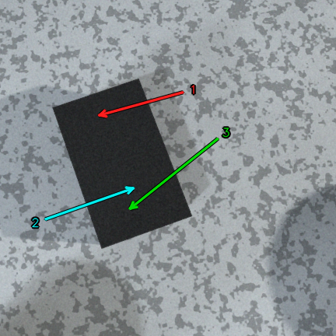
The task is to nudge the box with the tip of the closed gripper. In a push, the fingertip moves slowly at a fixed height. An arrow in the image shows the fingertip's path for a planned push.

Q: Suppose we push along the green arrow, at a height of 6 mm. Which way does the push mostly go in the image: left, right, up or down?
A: left

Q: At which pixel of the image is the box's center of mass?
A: [118, 167]

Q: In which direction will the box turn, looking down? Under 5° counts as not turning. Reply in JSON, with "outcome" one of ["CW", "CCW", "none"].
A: {"outcome": "CW"}
